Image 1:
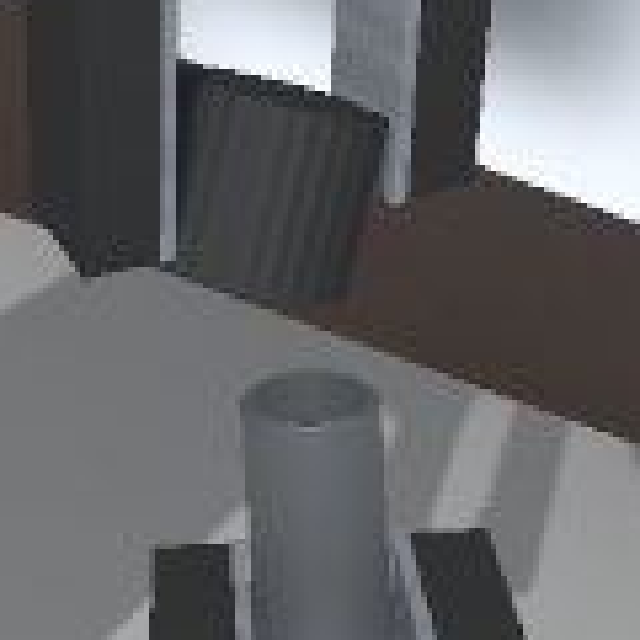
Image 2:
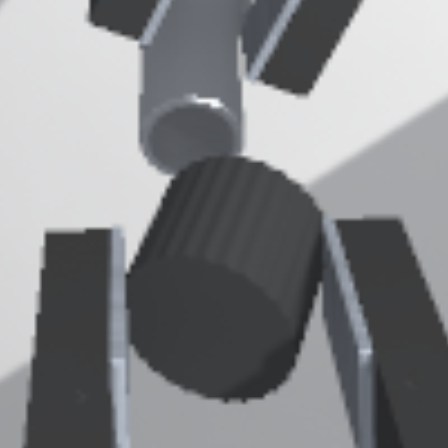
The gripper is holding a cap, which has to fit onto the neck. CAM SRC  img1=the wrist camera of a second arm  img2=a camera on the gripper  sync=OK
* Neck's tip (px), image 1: (310, 397)
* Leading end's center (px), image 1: (240, 268)
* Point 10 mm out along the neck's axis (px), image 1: (304, 296)
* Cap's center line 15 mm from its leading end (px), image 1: (278, 111)
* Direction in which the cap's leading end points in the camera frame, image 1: [-0.23, 0.97, 0.08]
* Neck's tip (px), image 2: (191, 140)
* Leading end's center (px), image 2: (245, 225)
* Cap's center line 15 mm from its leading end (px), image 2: (209, 318)
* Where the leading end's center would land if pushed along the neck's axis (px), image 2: (240, 145)
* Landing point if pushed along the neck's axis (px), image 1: (248, 407)
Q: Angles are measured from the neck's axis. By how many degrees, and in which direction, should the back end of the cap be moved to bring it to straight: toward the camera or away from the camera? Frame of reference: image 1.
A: 6°, toward the camera
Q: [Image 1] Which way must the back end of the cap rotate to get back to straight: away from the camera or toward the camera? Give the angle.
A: Toward the camera, 6°
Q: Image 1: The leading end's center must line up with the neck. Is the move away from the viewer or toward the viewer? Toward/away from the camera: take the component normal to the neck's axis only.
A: Away
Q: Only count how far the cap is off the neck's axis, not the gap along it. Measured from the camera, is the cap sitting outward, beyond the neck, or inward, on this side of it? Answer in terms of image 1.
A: Inward
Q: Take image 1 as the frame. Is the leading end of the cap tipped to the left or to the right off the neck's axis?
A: Left
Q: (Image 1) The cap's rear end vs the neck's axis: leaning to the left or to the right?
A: Right
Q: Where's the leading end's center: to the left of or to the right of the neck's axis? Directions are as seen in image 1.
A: Left
